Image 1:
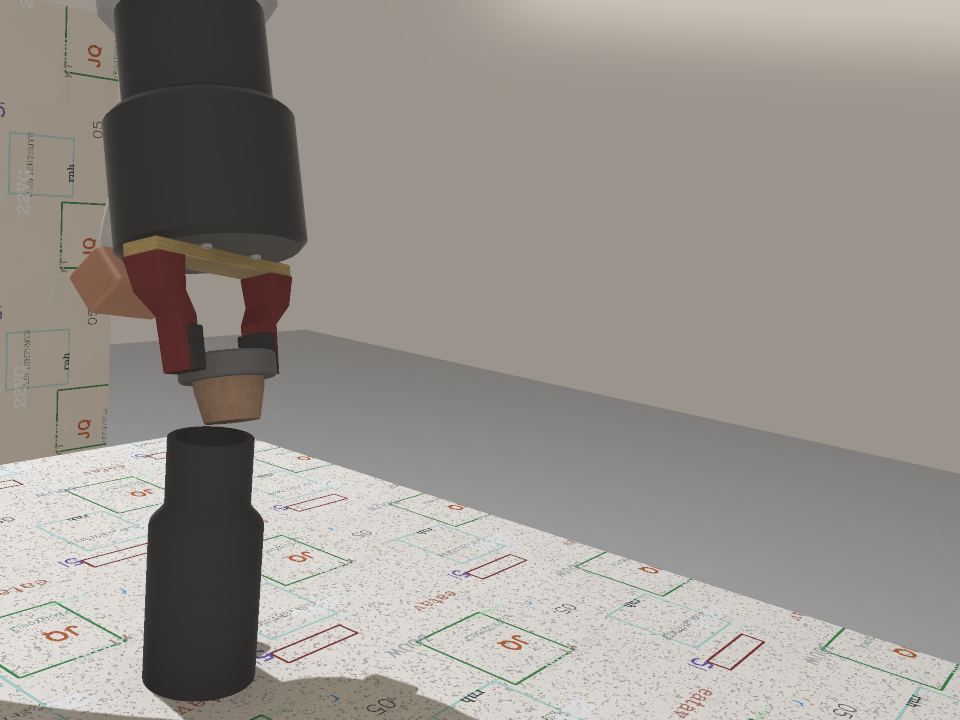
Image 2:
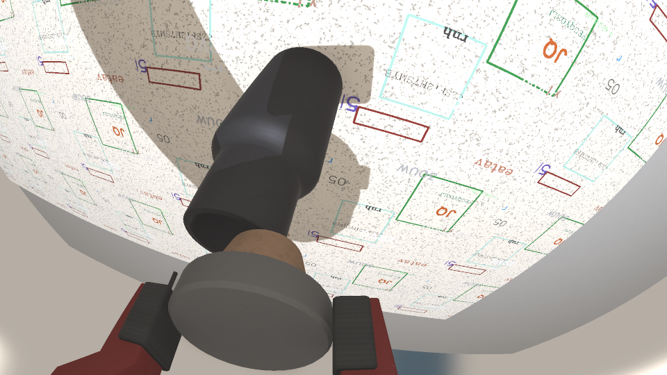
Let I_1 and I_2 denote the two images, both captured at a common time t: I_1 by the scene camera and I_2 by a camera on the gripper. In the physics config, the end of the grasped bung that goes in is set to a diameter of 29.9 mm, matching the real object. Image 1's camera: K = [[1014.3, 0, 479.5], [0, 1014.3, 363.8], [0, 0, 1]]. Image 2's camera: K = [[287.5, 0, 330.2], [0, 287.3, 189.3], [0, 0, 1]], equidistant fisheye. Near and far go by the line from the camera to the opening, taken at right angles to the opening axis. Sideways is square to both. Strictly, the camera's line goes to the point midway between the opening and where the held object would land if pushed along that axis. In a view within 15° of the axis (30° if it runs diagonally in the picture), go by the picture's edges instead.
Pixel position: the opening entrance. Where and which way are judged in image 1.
[211, 436]
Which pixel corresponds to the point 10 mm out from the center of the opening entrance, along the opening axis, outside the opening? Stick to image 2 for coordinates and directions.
[220, 266]
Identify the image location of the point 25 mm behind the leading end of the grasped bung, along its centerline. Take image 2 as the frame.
[249, 325]
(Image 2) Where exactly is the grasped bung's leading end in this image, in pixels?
[265, 258]
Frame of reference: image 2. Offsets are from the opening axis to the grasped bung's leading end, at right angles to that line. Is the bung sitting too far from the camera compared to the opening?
No
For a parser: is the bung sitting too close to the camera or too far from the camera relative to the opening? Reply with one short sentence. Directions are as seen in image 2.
It is too close to the camera.
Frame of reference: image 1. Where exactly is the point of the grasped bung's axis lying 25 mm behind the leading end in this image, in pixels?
[226, 364]
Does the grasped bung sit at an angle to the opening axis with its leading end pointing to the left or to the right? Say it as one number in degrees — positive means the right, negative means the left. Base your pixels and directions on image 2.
-1
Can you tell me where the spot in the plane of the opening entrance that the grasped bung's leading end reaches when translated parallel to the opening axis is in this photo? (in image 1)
[231, 430]
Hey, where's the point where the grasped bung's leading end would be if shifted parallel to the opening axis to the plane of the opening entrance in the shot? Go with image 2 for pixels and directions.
[268, 247]
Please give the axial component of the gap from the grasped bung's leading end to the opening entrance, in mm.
4.1 mm
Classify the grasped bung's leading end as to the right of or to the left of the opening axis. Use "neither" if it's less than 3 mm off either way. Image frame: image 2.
right
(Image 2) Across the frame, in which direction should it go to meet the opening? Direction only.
left
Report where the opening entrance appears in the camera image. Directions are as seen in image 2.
[230, 240]
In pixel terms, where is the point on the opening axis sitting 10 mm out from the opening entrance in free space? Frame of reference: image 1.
[212, 413]
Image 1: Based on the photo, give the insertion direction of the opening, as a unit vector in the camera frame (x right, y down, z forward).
[-0.09, 0.98, 0.17]
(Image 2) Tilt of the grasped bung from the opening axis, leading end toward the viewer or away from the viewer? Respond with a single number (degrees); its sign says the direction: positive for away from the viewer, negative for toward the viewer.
20
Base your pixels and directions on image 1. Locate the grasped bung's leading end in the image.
[232, 421]
